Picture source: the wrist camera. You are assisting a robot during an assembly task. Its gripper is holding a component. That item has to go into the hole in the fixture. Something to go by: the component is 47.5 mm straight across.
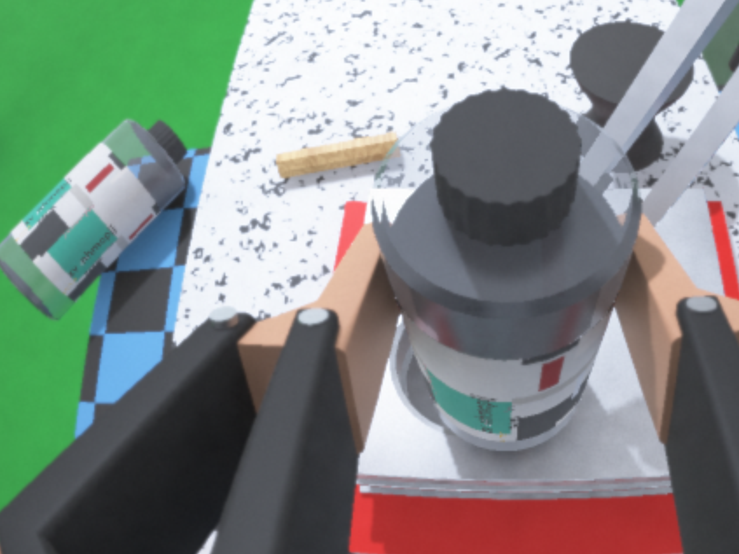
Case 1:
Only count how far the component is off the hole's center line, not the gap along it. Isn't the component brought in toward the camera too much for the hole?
Yes
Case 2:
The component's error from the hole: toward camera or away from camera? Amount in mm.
Toward camera, 11.2 mm.
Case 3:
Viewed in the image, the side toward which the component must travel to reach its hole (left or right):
Left
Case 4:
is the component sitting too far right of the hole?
yes
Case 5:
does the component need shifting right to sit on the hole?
no
